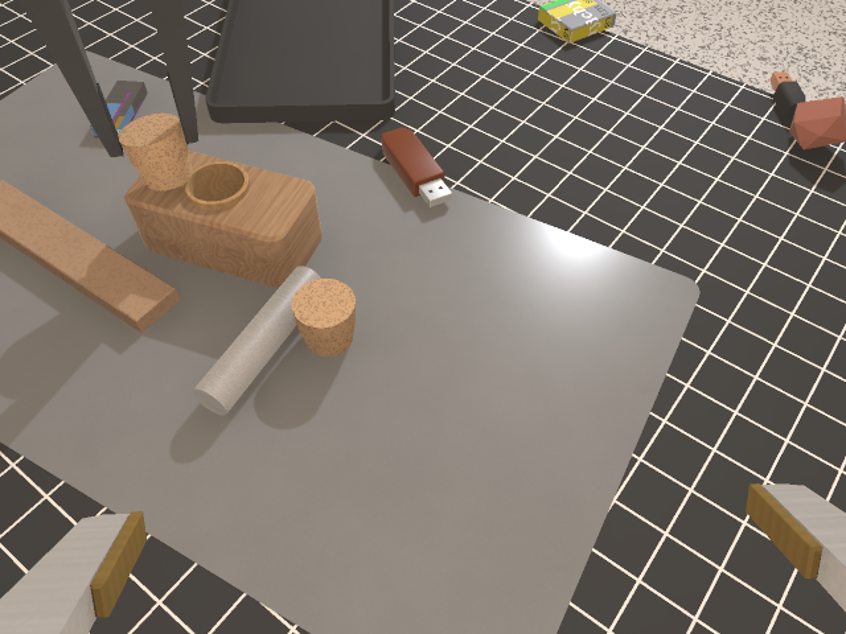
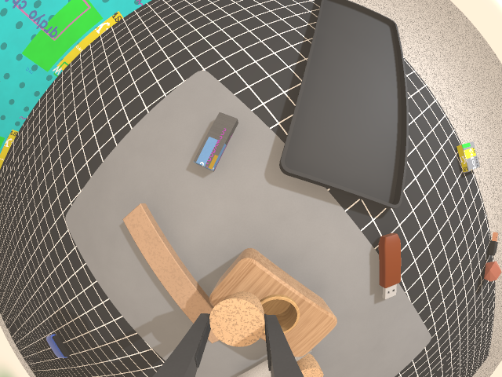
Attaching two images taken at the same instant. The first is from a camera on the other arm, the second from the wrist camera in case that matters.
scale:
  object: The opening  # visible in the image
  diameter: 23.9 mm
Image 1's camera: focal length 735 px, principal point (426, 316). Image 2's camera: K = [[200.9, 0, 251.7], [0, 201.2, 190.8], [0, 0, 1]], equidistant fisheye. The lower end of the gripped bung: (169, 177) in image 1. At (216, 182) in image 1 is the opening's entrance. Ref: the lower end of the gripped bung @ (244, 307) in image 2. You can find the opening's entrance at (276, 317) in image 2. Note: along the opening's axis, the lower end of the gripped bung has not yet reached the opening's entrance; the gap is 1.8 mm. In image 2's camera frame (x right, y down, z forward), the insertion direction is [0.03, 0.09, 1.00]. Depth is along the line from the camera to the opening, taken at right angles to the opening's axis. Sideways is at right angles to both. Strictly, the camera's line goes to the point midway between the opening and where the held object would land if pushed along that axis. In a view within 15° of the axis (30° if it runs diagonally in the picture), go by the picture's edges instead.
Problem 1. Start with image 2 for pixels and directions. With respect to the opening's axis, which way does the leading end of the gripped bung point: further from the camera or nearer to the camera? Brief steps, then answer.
Leading end at (244, 307)
20 mm back along its center line: (237, 321)
If it were straight, that would be at (241, 326)
The difference has a component of 5.3 px nearer to the camera
At about 1.72 px/mm, that's 5.3 / 1.72 = 3.1 mm
Its rear end leans asin(3.1 / 20) = 9° that way, so its leading end points further from the camera
=> Further
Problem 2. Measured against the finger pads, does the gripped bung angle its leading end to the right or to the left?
Right
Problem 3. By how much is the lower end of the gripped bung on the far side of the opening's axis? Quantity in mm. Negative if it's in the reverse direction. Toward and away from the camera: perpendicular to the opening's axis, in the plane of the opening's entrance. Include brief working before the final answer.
Image 2: leading end at (244, 307), opening at (276, 317)
Image 1: leading end at (169, 177), opening at (216, 182)
Let g be the gap along the axis, d the offset away from image 2's camera, and s the offset to the right in image 2
s ≈ -17.9 mm
In image 2 it looks -7.8 mm out along the axis: 0.52 g + 0.85 d + 0.12 s = -7.8
In image 1 it looks 6.4 mm out along the axis: 0.76 g - 0.64 d = 6.4
Solving: g = 1.9 mm, d = -7.8 mm
=> -7.8
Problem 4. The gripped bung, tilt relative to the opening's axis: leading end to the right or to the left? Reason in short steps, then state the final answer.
Leading end at (244, 307)
20 mm back along its center line: (237, 321)
If it were straight, that would be at (241, 326)
The difference has a component of 3.1 px to the left
At about 2.18 px/mm, that's 3.1 / 2.18 = 1.4 mm
Its rear end leans asin(1.4 / 20) = 4° that way, so its leading end points to the right
=> Right
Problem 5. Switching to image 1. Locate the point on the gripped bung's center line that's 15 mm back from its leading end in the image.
(156, 146)
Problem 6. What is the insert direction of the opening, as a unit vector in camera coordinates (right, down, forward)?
[0.00, 0.61, 0.79]
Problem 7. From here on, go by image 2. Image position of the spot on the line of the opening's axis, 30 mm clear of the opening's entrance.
(281, 349)
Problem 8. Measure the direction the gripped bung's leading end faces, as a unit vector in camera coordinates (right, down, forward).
[0.11, 0.24, 0.96]
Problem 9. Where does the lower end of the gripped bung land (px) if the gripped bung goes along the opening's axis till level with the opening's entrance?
(244, 306)
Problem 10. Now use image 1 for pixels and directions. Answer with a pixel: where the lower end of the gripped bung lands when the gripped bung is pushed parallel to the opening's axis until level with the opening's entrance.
(171, 180)
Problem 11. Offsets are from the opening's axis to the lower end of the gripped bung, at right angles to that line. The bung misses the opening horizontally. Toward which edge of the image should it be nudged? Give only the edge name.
right
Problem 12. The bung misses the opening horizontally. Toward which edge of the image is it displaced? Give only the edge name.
left
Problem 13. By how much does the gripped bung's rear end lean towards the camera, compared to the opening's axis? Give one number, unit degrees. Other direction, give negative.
-9
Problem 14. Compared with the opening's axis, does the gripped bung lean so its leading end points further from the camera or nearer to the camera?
Nearer
